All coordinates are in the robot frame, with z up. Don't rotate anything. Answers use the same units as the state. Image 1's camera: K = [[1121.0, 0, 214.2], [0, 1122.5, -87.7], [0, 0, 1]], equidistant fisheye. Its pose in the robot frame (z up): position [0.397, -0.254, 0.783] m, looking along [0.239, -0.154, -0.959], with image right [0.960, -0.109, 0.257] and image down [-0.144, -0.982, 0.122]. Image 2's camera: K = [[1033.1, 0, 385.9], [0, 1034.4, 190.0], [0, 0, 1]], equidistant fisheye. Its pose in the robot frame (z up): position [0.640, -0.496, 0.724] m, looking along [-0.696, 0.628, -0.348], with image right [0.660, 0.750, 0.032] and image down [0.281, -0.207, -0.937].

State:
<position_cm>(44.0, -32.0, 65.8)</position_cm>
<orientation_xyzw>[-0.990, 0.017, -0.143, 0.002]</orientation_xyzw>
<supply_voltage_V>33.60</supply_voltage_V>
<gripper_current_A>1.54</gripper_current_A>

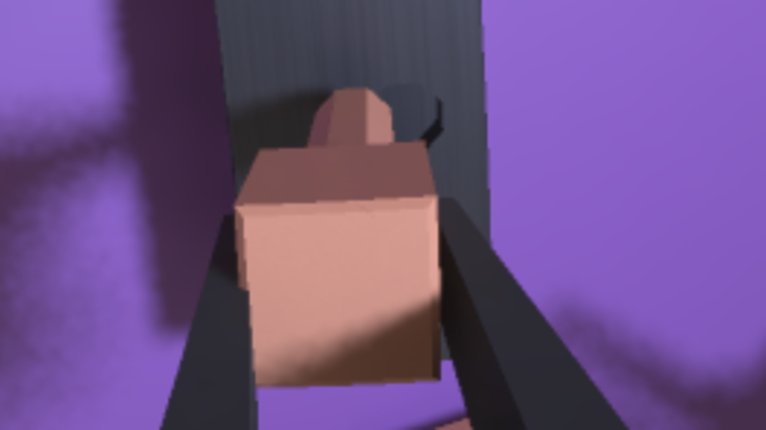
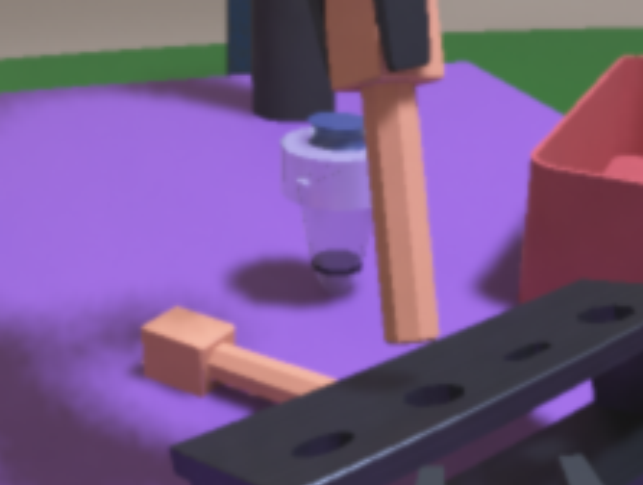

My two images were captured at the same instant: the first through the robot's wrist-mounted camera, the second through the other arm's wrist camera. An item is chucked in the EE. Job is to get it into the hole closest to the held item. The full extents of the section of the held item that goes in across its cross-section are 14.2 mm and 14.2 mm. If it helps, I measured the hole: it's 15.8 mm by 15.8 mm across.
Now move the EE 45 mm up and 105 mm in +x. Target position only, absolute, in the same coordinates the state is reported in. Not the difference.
(54.5, -32.0, 70.3)
